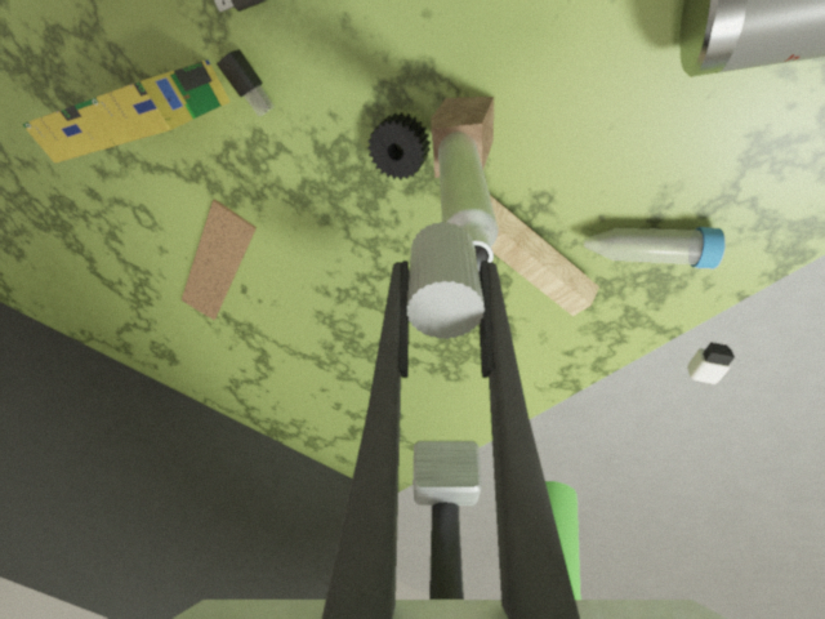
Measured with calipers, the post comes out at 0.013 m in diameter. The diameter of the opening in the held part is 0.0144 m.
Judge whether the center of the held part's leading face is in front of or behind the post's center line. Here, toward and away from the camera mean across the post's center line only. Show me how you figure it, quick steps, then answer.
Leading end at [442, 250], post at [474, 257]
Gap along the axis ≈ 7.3 mm
Pushed straight on, it lands at [441, 237]
Its miss has a component of 23.2 px toward the viewer
Scale that way ≈ 2.51 px/mm
Offset = 23.2 / 2.51 = 9.2 mm
Final answer: In front
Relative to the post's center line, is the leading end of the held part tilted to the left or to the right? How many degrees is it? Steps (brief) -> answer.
Leading end at [442, 250]
20 mm back along its center line: [444, 289]
If it were straight, that would be at [444, 289]
The difference has a component of 0.0 px to the right
At about 3.59 px/mm, that's 0.0 / 3.59 = 0.0 mm
Its rear end leans asin(0.0 / 20) = 0° that way
Final answer: 0 degrees
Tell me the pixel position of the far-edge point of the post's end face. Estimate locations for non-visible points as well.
[475, 272]
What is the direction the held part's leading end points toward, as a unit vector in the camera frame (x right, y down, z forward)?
[0.00, -0.64, 0.76]
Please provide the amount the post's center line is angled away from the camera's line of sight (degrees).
35 degrees
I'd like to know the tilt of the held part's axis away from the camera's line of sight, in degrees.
33 degrees
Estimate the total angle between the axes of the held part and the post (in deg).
0 degrees
